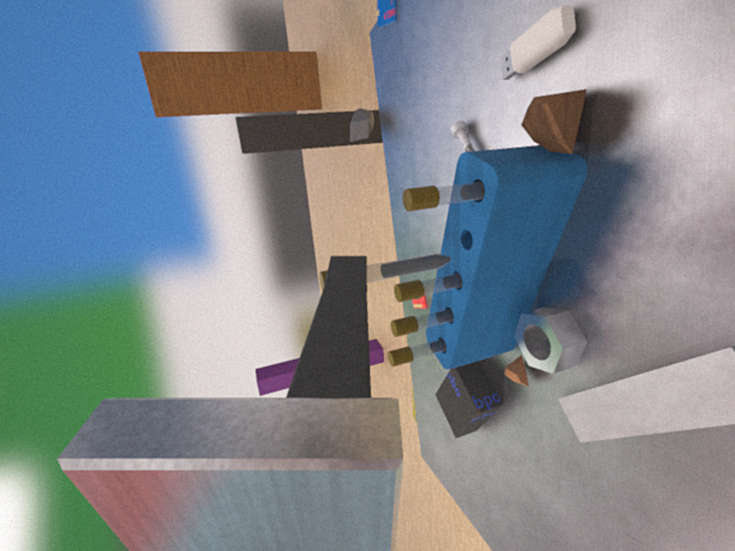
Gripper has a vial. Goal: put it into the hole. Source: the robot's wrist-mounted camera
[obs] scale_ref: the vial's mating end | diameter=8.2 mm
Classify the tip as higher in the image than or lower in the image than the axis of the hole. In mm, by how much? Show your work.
Tip at x=451, y=258, hole at x=466, y=239
Gap along the axis ≈ 13.2 mm
Pushed straight in, it lands at x=473, y=254
Its miss has a component of 15.6 px toward the bottom of the picture
Scale that way ≈ 1.9 px/mm
Offset = 15.6 / 1.9 = 8.2 mm
Final answer: 8.2 mm lower
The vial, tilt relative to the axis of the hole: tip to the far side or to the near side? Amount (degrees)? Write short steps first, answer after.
If it were straight, the vial would be seen about 60° from end-on
It's seen about 60° from end-on
Its back end leans 60 - 60 = 0°
Final answer: 0 deg
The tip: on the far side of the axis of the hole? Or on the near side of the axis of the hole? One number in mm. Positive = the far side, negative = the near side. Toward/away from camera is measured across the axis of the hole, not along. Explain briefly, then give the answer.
Tip at x=451, y=258, hole at x=466, y=239
Gap along the axis ≈ 13.2 mm
Pushed straight in, it lands at x=473, y=254
Its miss has a component of 4.0 px to the near side
Scale that way ≈ 1.09 px/mm
Offset = 4.0 / 1.09 = 3.7 mm
Final answer: -3.7
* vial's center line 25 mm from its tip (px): x=406, y=266
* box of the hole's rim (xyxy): [460, 229, 472, 250]
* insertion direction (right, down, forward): [0.94, -0.18, 0.29]
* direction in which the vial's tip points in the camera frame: [0.94, -0.18, 0.29]
